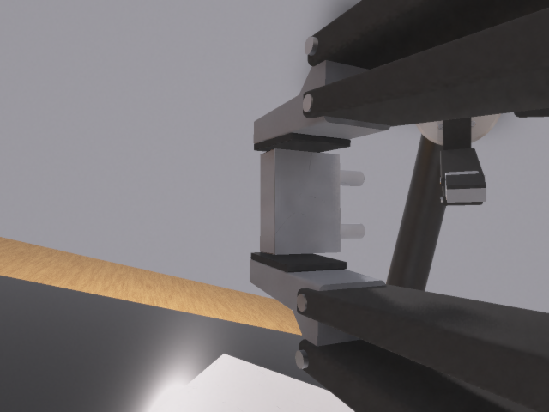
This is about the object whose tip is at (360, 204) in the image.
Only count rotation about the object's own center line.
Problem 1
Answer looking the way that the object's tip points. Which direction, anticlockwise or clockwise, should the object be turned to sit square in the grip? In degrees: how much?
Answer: clockwise, 4 deg
